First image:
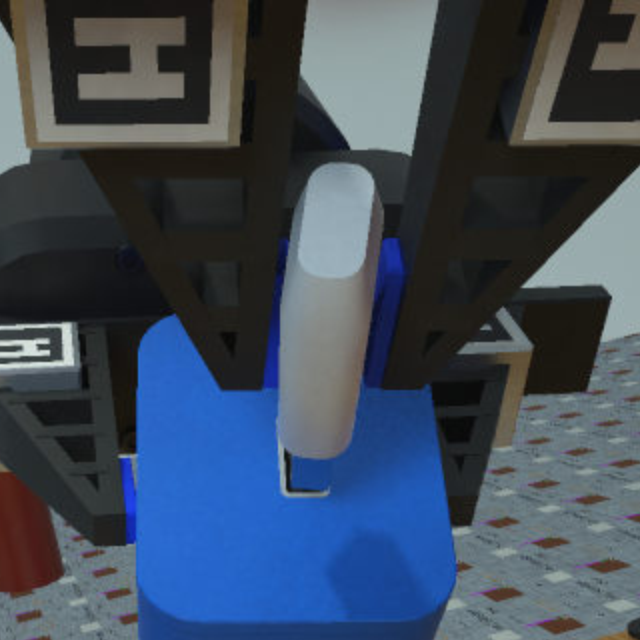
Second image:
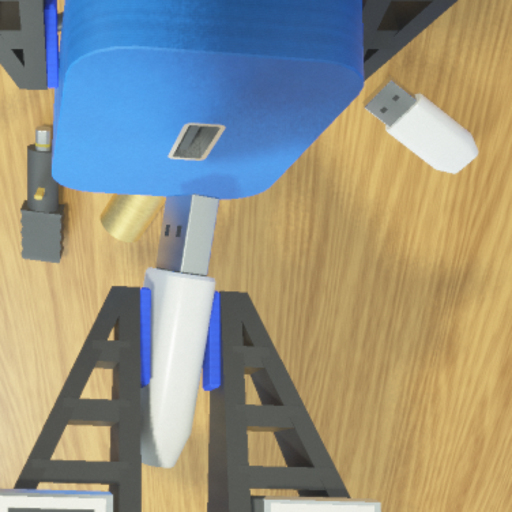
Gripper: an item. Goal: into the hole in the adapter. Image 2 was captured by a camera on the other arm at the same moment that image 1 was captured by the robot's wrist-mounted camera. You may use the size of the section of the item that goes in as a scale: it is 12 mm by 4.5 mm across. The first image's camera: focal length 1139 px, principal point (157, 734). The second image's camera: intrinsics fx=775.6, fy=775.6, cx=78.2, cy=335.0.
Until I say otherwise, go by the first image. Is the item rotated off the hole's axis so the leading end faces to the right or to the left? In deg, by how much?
2° right
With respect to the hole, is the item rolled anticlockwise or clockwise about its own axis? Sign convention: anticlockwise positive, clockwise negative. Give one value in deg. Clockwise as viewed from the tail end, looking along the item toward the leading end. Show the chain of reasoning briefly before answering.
Across its leading end, its midline runs from (297, 441) to (334, 445)
Matched to the hole, that would run from (296, 444) to (334, 442)
So it's rolled about 10° clockwise
=> -10
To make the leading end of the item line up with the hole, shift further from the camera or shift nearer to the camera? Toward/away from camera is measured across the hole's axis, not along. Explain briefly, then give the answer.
The first image: leading end at (315, 443), hole at (302, 455)
The second image: leading end at (192, 196), hole at (195, 142)
Let g be the gap along the axis, d the offset away from the first image's camera, and s the offset to the right in the first image
s ≈ 1.4 mm
In the first image it looks 1.5 mm out along the axis: 0.66 g + 0.75 d - 0.01 s = 1.5
In the second image it looks 8.2 mm out along the axis: 0.92 g - 0.36 d + 0.16 s = 8.2
Solving: g = 7.0 mm, d = -4.2 mm
=> Further
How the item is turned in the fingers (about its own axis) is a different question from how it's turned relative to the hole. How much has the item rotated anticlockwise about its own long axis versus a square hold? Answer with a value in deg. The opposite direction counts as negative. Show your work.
Across its leading end, its midline runs from (297, 441) to (334, 445)
Square in the fingers, that would run from (296, 444) to (334, 442)
So it's rolled about 9° clockwise
=> -9
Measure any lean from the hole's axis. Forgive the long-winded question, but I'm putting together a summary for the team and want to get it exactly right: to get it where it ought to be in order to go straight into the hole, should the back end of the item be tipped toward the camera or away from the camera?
Away
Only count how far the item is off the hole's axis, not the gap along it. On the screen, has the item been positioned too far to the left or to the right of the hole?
It has been positioned too far to the right.
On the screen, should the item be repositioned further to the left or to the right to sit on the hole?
It should be repositioned further to the left.
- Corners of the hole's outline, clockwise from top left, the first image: (281, 418), (317, 418), (324, 492), (286, 493)
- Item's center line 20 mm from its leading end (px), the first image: (323, 357)
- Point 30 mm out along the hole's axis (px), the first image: (333, 259)
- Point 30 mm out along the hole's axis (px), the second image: (193, 336)
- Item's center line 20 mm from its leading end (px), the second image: (172, 322)
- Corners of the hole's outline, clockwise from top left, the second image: (189, 124), (221, 126), (200, 158), (171, 156)
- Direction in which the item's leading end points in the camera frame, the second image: [0.14, -0.98, -0.11]
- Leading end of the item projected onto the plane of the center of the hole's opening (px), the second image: (192, 153)
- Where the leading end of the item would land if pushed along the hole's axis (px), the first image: (309, 482)
